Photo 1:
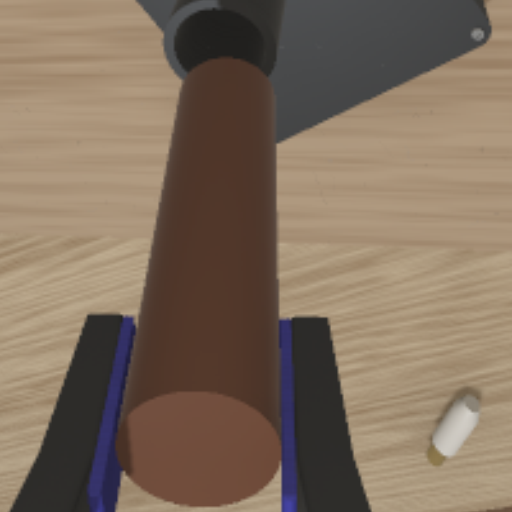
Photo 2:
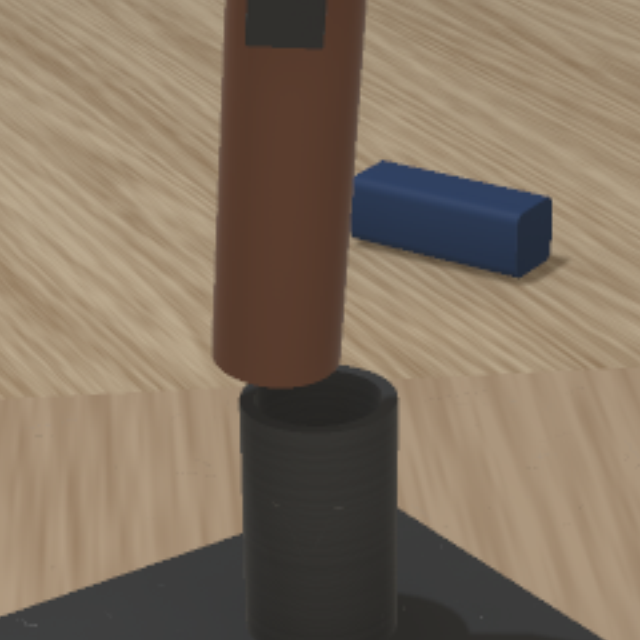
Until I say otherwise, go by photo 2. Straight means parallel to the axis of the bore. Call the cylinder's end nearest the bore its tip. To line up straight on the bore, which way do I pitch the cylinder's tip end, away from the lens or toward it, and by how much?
Toward the lens, 6°

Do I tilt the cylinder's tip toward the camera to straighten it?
Yes.

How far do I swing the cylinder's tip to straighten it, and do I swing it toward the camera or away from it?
6°, toward the camera

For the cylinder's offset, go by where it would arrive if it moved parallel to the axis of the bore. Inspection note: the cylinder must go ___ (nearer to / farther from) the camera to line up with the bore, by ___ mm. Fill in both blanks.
Farther from, 3.5 mm

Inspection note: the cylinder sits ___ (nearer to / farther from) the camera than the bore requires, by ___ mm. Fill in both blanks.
Nearer to, 3.5 mm

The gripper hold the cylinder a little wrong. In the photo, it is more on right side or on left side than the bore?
Left side

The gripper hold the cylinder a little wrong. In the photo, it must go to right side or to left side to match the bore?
Right side

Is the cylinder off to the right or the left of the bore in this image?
The left

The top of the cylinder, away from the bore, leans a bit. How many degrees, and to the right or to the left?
4° to the right
